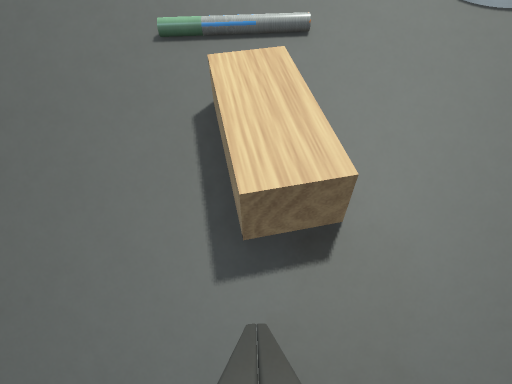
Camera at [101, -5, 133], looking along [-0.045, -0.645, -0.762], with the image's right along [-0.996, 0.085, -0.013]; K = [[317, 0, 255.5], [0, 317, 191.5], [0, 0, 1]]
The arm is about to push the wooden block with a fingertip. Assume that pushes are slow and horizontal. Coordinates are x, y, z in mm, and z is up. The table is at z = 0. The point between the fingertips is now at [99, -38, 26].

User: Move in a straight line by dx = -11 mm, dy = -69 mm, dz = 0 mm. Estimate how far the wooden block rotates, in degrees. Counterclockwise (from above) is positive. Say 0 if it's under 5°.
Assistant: 0

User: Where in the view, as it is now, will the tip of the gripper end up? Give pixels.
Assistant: [266, 172]

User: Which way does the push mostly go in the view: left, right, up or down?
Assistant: up
